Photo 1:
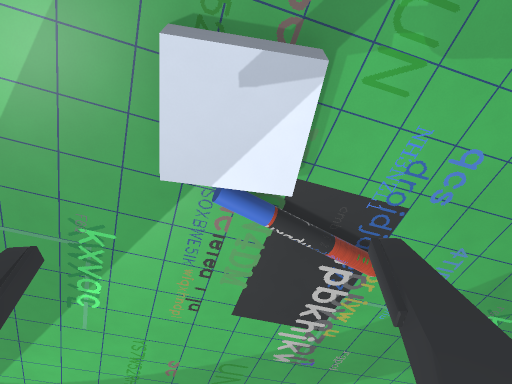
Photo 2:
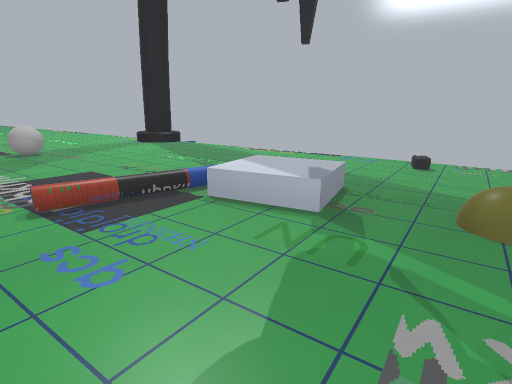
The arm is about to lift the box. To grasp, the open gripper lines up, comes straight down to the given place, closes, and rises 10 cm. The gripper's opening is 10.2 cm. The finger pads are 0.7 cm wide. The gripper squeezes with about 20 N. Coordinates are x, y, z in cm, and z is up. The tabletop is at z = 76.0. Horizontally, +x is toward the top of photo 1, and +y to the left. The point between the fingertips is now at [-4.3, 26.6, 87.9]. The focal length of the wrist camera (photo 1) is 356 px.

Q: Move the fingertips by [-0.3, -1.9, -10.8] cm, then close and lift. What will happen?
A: A finger hits the box on the way in.
